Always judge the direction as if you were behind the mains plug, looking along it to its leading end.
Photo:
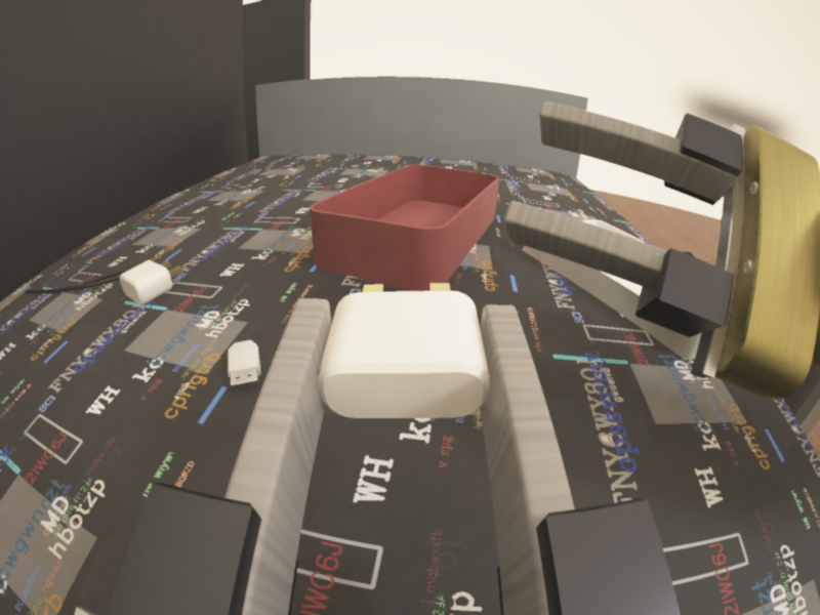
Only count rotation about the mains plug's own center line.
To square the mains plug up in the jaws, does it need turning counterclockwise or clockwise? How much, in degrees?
4° clockwise
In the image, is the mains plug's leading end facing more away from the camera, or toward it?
away
